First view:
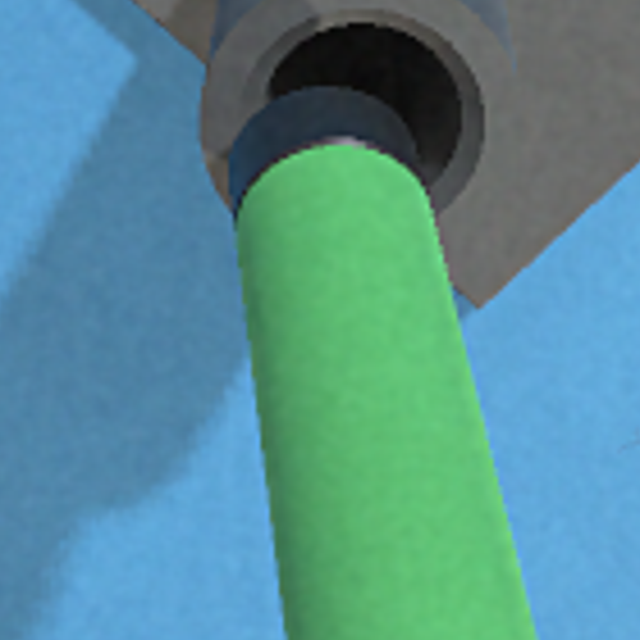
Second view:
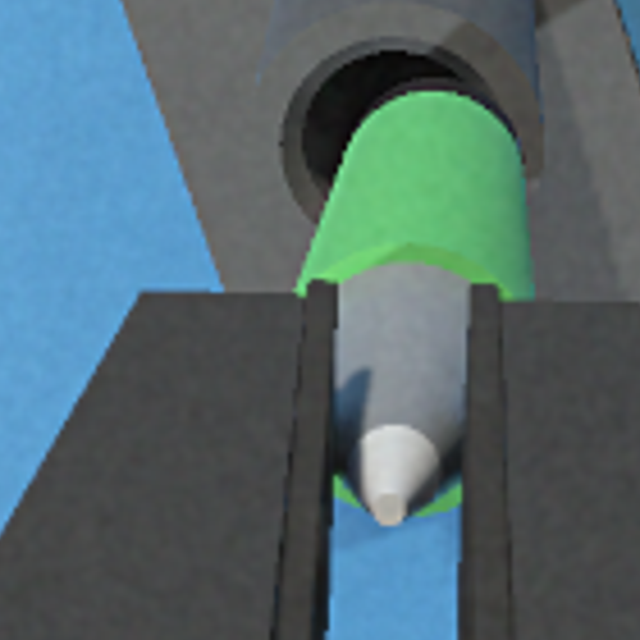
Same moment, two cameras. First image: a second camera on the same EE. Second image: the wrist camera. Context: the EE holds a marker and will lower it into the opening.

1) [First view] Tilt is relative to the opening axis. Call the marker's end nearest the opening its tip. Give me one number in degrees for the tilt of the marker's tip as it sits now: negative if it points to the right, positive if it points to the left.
+6.4°
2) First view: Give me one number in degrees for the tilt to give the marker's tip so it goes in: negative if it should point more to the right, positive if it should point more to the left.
-6.4°
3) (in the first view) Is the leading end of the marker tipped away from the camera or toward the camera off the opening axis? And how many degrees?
Toward, 10.2°
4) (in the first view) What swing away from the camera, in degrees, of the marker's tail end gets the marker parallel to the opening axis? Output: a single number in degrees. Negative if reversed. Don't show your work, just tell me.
-10.2
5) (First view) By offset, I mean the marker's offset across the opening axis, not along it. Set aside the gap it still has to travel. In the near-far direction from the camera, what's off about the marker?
It's too far from the camera.
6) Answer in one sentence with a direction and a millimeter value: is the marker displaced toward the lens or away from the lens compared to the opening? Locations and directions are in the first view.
It is displaced 1.6 mm away from the lens.
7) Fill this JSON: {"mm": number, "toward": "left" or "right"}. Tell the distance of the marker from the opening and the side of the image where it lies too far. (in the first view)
{"mm": 2.9, "toward": "left"}
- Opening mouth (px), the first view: [362, 125]
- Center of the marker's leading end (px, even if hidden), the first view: [321, 162]
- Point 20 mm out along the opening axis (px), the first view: [361, 223]
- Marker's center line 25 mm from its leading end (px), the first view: [357, 353]
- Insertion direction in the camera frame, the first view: [-0.07, -0.38, 0.92]
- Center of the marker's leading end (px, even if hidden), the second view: [435, 164]
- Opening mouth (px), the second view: [394, 147]
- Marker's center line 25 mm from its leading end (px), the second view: [427, 220]
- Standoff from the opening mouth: 3.9 mm
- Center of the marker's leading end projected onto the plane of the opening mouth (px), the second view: [435, 147]
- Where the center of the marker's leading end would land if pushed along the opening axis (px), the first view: [322, 144]
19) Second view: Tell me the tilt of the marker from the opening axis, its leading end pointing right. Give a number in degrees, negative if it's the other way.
1.2
